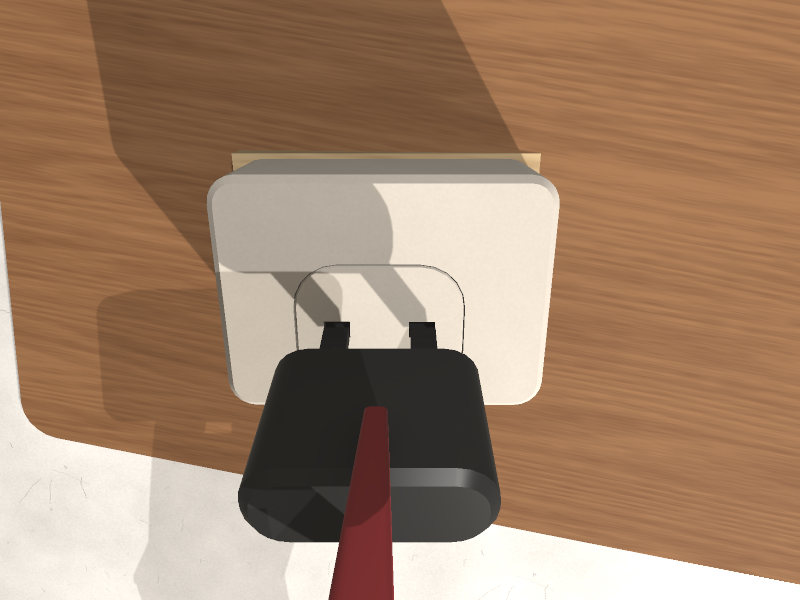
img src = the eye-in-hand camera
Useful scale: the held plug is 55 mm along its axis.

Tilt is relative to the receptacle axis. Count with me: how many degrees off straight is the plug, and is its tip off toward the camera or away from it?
10 degrees, toward the camera.

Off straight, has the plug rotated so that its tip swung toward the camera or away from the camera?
Toward the camera
